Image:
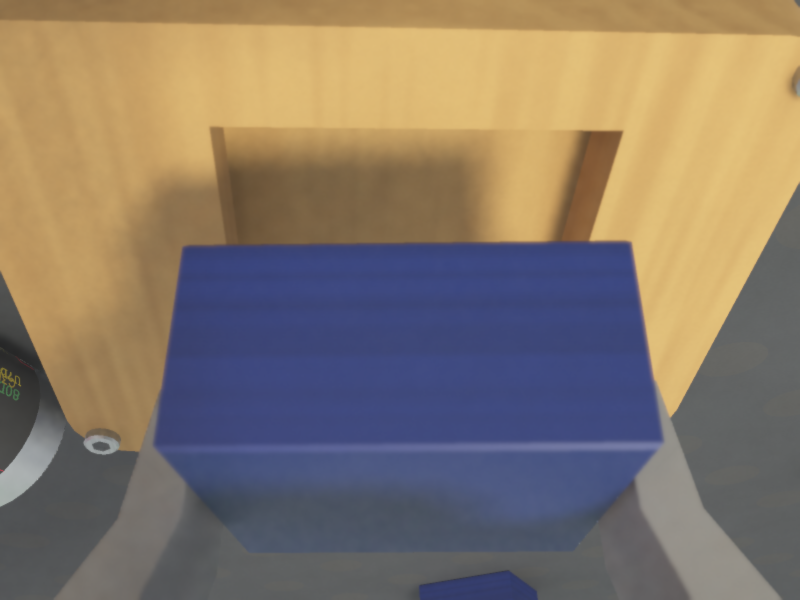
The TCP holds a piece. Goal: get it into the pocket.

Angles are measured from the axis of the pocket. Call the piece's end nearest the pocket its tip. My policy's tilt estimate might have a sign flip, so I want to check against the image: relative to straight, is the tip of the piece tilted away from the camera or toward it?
The tip is tilted toward the camera.
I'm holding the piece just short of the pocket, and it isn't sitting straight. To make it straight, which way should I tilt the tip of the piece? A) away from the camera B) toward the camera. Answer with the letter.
A
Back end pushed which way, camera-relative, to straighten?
Toward the camera.
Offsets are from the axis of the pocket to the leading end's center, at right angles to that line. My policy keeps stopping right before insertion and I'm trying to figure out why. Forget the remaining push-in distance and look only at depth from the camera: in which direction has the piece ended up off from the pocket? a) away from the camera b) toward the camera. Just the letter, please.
b
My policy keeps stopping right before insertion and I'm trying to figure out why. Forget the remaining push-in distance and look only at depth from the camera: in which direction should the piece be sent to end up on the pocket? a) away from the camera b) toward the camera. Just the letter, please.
a
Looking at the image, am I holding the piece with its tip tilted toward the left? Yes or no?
No
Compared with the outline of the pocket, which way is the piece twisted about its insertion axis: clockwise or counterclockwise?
It's twisted counterclockwise.
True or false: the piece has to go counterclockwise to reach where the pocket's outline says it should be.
False.
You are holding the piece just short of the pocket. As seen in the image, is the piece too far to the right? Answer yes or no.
No
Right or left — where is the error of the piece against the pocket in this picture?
Left
